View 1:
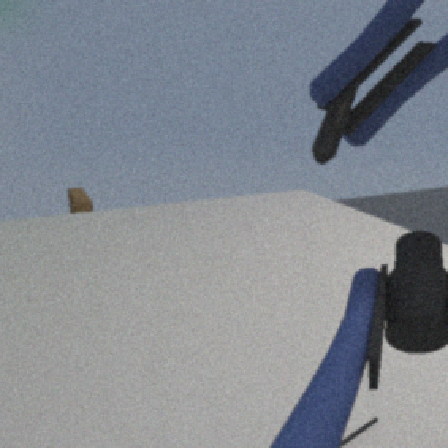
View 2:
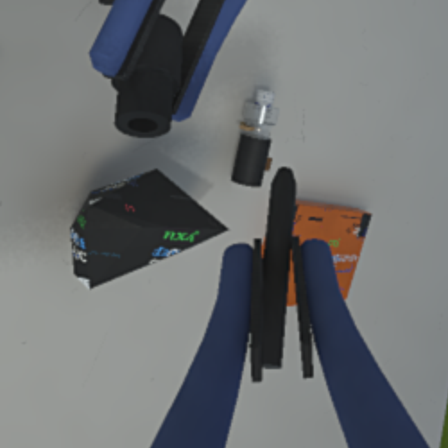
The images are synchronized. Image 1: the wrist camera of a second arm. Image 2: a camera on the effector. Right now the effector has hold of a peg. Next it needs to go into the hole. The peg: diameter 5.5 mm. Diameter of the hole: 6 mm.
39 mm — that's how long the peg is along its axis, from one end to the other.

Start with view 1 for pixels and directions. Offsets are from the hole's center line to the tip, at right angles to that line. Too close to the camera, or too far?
Too close.

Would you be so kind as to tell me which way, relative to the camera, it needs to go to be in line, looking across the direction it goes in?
Away from the camera

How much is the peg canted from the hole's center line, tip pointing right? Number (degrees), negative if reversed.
-4

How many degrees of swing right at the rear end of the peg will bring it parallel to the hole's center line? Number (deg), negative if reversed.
-4

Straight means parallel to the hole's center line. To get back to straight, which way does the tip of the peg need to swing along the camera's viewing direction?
Away from the camera

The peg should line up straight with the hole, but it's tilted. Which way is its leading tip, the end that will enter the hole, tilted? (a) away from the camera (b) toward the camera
b

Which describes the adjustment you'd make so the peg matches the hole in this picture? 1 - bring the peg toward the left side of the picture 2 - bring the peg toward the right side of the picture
2

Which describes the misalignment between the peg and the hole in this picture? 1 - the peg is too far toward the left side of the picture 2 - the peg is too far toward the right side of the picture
1
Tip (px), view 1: [321, 158]
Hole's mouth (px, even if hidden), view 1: [418, 246]
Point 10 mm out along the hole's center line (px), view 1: [418, 215]
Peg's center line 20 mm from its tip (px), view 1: [337, 114]
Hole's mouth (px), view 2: [143, 125]
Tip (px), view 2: [285, 170]
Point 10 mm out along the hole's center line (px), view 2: [139, 170]
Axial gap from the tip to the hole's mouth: 7.4 mm
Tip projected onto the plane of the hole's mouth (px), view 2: [283, 139]
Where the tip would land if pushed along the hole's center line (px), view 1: [316, 181]

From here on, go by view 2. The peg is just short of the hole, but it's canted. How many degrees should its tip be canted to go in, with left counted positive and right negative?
+8°

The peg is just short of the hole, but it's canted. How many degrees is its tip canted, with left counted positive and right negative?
-8°

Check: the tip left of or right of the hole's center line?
Right
